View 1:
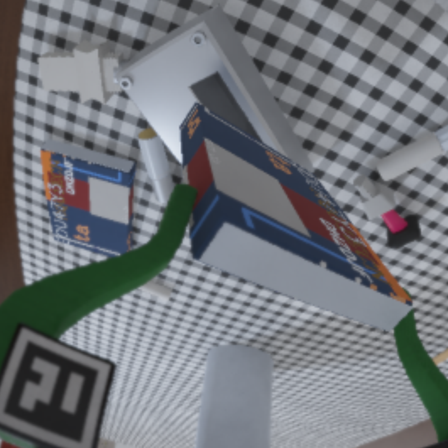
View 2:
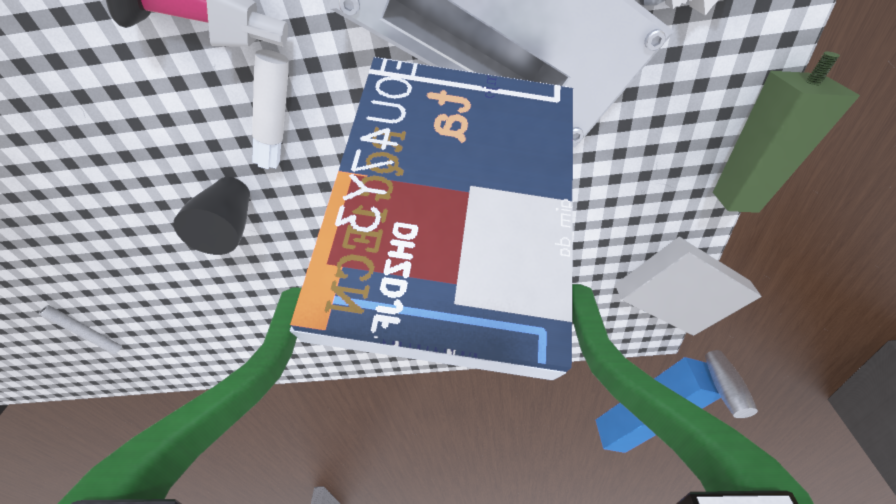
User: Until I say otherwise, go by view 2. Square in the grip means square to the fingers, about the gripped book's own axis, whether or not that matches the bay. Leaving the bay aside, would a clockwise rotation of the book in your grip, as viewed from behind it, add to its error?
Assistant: Yes
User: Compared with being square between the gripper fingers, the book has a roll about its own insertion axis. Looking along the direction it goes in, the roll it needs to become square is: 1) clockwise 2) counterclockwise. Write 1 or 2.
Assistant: 2
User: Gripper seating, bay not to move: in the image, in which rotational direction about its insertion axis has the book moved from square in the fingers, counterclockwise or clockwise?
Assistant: Clockwise
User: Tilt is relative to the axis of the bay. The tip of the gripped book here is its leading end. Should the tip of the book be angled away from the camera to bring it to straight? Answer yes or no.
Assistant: yes
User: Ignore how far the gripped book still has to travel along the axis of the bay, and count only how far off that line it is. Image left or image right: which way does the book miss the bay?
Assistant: Image left
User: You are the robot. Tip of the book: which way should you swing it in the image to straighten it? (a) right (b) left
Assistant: b
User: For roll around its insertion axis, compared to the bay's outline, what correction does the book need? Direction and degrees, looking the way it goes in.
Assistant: Clockwise 24°
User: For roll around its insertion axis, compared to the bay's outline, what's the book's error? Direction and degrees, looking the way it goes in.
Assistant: Counterclockwise 24°
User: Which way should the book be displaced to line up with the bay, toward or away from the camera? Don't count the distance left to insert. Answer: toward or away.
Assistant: toward
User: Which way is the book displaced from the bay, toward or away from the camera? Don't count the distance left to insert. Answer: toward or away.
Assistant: away
